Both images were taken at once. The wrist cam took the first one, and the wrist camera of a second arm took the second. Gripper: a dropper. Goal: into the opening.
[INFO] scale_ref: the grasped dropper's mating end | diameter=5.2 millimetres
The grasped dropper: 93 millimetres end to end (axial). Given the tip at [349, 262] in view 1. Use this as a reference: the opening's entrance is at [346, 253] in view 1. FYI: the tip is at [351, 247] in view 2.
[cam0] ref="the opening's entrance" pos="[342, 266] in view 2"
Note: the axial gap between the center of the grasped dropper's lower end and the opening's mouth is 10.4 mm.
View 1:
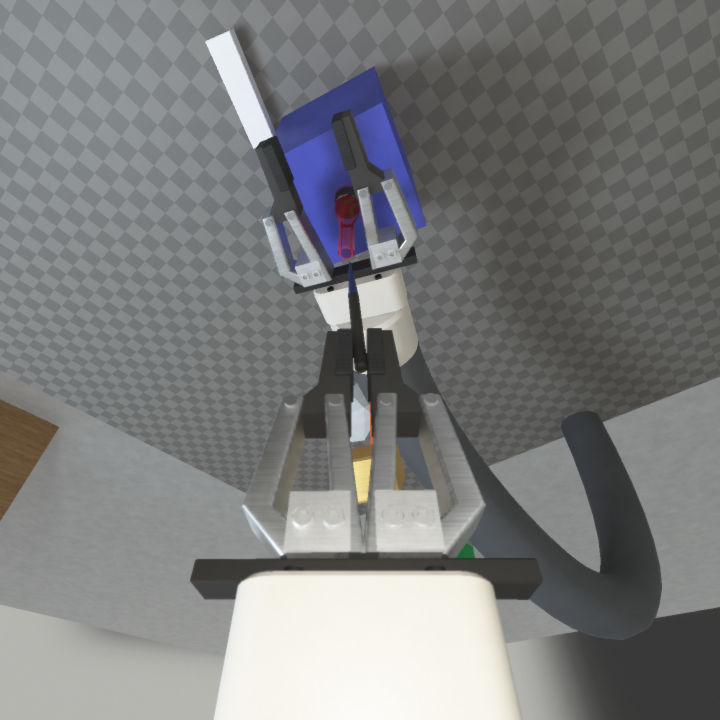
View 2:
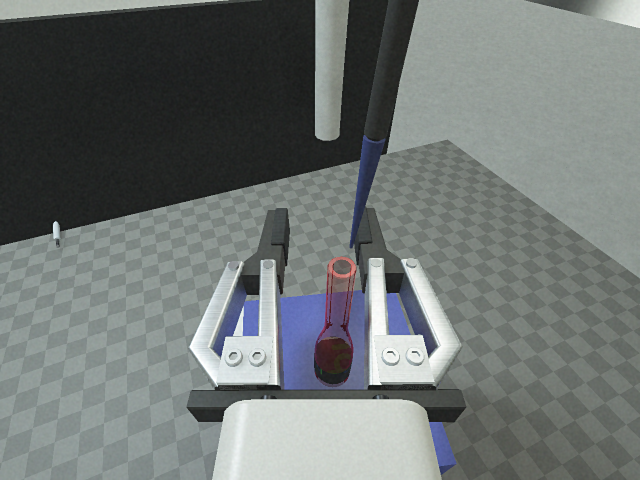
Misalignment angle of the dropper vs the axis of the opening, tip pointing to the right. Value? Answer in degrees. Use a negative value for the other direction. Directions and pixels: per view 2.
-4
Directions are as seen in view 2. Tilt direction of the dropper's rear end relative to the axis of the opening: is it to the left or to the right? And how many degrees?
right, 4°
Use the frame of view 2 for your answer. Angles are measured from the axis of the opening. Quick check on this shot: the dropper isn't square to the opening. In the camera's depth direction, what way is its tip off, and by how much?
Toward the camera, 4°
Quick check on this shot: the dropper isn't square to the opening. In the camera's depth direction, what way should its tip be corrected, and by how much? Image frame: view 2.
Away from the camera, 4°
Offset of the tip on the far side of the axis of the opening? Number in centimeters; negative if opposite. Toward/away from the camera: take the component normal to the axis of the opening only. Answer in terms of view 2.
-0.05
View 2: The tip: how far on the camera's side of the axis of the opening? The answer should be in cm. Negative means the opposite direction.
0.05
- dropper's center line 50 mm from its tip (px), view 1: [355, 310]
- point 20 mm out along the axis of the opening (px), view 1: [345, 271]
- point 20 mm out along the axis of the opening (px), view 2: [346, 222]
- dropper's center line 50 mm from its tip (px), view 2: [387, 75]
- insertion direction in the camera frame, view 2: [0.01, 0.71, 0.70]
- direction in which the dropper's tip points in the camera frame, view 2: [-0.07, 0.74, 0.66]
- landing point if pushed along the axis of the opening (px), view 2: [348, 268]
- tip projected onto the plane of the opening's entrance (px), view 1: [349, 253]
